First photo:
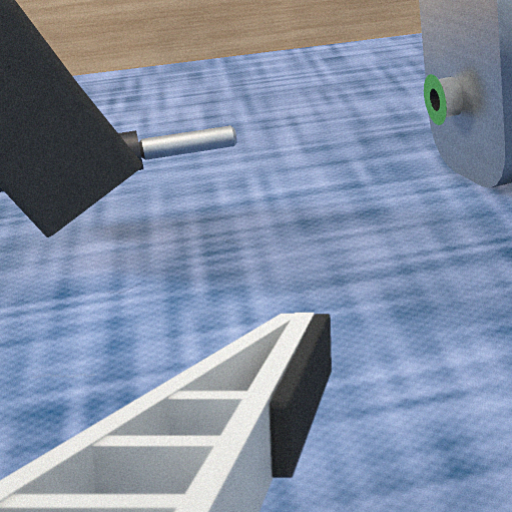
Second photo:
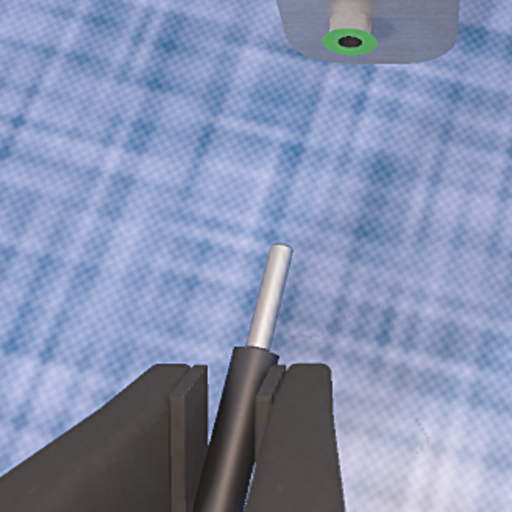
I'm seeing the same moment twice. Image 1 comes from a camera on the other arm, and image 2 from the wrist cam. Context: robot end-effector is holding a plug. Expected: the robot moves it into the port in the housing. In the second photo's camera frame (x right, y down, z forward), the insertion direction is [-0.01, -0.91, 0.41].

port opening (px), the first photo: (435, 99)
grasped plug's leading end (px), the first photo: (235, 135)
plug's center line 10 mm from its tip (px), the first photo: (183, 143)
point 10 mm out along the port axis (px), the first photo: (388, 109)
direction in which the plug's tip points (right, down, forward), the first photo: [0.95, -0.19, 0.25]
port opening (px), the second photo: (350, 42)
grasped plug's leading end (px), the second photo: (282, 245)
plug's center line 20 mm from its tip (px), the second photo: (253, 364)
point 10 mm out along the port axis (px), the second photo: (348, 90)
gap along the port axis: 38.1 mm
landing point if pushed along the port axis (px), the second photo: (296, 46)
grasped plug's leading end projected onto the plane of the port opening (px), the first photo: (414, 99)
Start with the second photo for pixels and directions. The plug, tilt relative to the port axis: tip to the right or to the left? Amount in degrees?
right, 9°
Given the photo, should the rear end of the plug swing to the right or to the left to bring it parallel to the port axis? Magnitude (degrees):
right, 9°
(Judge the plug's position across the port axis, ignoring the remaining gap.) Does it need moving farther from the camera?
No.
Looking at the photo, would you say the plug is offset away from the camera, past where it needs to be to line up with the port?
Yes
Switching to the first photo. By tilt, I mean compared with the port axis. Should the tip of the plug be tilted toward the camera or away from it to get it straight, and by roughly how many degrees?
Away from the camera, 9°
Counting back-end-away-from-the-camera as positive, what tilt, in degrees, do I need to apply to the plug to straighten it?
-9 degrees
